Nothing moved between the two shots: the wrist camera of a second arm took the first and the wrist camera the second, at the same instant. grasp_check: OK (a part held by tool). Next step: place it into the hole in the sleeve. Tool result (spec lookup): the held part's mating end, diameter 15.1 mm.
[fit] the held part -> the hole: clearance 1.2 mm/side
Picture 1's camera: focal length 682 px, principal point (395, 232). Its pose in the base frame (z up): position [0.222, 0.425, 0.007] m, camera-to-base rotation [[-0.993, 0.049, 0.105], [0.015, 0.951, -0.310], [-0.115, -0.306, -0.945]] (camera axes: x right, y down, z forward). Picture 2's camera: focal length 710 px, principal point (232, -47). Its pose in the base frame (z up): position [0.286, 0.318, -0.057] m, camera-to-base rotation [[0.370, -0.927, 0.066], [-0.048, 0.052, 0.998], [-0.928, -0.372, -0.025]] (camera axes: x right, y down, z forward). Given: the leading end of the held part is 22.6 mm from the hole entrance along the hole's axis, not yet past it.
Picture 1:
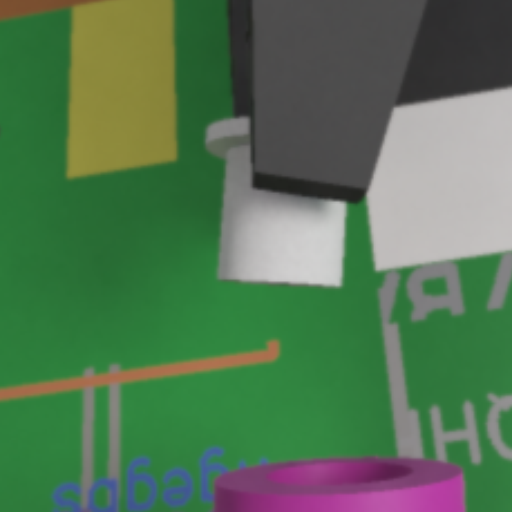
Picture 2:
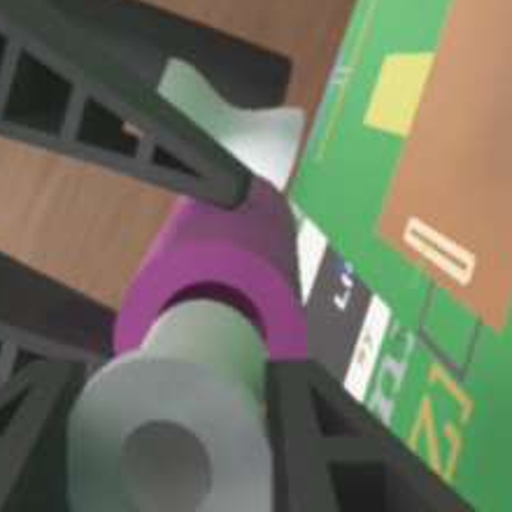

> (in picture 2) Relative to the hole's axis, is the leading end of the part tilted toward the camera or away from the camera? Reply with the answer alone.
Toward
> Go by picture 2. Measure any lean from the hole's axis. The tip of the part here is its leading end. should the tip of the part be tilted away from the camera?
yes
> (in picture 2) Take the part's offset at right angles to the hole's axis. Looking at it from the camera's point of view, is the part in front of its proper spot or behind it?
front
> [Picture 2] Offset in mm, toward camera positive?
7.2 mm
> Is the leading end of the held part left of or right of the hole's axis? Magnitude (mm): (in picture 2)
0.0 mm
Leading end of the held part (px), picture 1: (280, 283)
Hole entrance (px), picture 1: (340, 472)
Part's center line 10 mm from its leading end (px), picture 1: (285, 203)
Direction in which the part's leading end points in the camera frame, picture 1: [-0.05, 0.99, -0.11]
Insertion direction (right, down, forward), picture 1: [0.03, 0.98, -0.20]
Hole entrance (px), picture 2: (209, 341)
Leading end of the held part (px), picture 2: (205, 365)
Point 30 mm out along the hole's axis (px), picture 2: (183, 467)
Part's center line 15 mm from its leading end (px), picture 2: (173, 446)
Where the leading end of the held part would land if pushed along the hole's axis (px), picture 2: (220, 292)
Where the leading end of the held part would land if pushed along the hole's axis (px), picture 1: (279, 474)
